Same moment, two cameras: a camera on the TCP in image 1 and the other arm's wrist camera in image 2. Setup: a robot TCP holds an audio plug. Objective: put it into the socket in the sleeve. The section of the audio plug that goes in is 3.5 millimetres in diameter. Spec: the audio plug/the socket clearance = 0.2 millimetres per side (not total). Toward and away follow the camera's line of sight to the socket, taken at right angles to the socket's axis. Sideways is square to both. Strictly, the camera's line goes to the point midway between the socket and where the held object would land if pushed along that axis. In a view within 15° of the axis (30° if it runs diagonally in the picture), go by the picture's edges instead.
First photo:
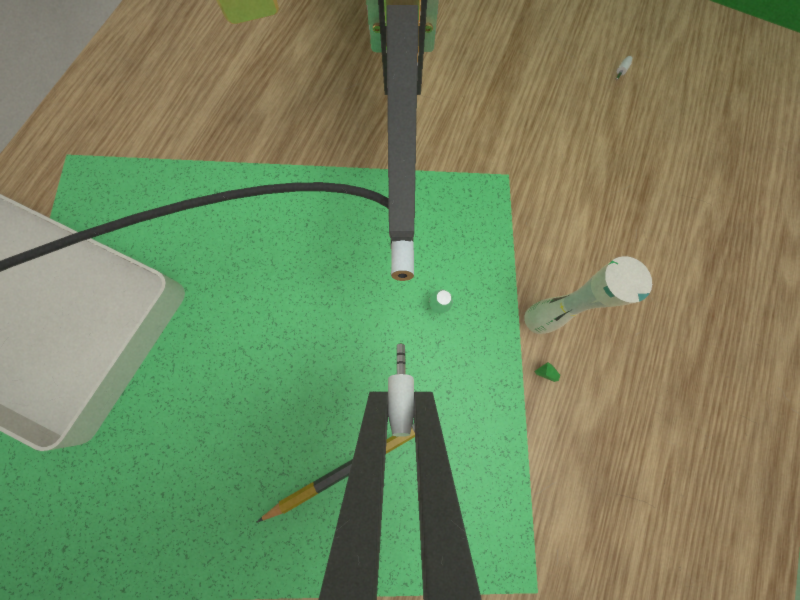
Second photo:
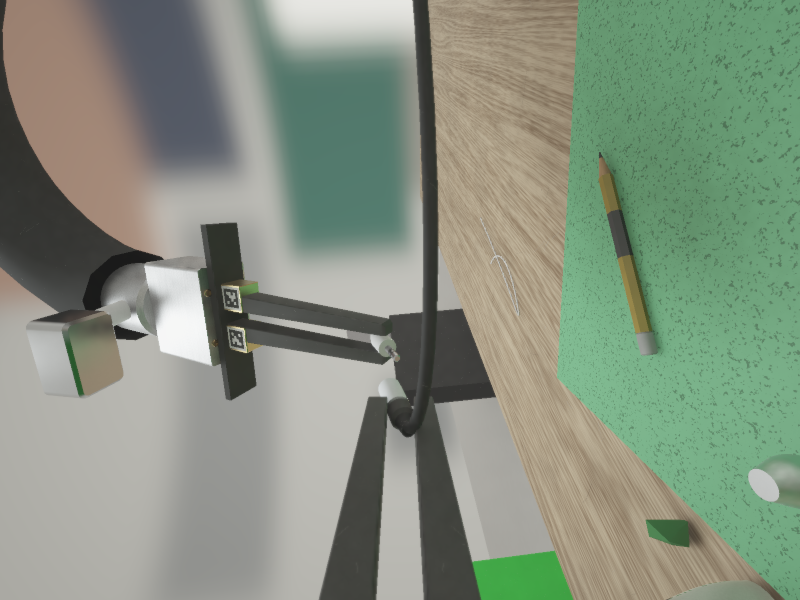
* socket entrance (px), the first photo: (402, 275)
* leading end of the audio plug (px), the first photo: (400, 344)
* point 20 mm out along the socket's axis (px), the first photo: (402, 322)
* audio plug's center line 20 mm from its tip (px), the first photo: (401, 394)
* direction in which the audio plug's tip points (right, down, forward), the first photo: [0.00, -0.86, 0.51]
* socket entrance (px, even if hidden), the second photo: (389, 387)
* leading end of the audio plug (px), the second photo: (397, 358)
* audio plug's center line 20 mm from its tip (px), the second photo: (383, 344)
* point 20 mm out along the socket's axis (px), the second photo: (379, 367)
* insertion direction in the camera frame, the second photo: [0.25, 0.26, -0.93]
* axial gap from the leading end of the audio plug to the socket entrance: 25.6 mm
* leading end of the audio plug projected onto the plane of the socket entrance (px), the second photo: (411, 383)
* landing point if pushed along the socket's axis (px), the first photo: (401, 286)
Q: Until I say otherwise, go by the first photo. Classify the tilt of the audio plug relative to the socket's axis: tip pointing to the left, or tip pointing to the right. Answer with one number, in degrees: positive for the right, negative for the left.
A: -1
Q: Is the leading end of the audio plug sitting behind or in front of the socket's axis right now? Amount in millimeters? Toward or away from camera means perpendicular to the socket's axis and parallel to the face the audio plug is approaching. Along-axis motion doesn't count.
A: 9.7 mm behind
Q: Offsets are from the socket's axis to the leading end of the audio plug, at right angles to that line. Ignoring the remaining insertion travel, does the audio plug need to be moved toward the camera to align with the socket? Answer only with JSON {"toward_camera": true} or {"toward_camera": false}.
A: {"toward_camera": true}
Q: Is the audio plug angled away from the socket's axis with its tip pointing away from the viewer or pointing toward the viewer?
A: away
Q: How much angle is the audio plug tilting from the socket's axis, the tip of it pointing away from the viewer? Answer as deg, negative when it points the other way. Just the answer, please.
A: 7
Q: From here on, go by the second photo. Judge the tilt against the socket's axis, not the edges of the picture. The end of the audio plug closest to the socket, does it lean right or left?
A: It leans right.
